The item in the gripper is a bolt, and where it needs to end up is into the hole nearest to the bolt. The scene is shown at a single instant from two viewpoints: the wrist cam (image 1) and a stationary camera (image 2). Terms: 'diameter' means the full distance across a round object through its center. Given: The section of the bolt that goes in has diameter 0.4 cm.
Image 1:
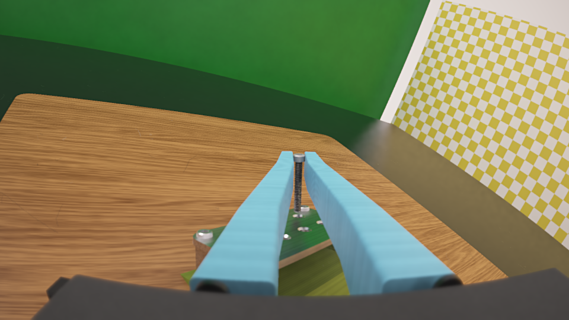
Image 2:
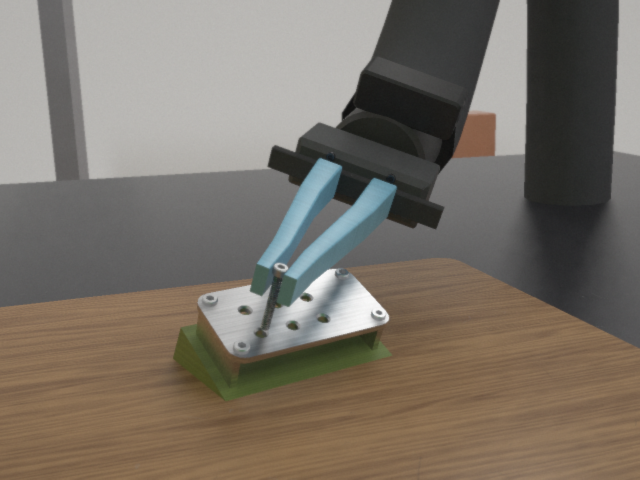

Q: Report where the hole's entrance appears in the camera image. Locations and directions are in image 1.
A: [298, 216]
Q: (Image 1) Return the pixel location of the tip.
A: [297, 211]
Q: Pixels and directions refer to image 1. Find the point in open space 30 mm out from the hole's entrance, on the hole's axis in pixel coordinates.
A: [302, 158]
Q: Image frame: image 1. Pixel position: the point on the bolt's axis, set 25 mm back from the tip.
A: [298, 164]
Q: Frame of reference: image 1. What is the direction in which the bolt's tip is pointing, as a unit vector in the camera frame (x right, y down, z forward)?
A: [-0.02, 0.98, 0.21]
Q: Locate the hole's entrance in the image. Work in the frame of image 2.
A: [261, 332]
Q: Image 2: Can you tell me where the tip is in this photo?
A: [264, 328]
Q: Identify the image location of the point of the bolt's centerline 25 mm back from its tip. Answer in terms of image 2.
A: [278, 277]
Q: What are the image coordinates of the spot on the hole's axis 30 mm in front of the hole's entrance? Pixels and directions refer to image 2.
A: [272, 274]
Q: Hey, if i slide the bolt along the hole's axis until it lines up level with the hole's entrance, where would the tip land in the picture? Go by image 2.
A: [263, 333]
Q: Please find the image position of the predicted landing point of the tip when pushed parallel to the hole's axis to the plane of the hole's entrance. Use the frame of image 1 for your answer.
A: [297, 216]
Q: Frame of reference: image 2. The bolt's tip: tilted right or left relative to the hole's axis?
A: left
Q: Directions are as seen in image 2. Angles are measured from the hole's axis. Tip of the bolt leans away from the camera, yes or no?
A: No
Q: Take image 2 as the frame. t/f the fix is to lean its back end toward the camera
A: true
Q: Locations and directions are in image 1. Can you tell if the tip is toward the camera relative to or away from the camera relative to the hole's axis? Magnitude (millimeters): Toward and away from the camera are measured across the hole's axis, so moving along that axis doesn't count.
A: 0 mm
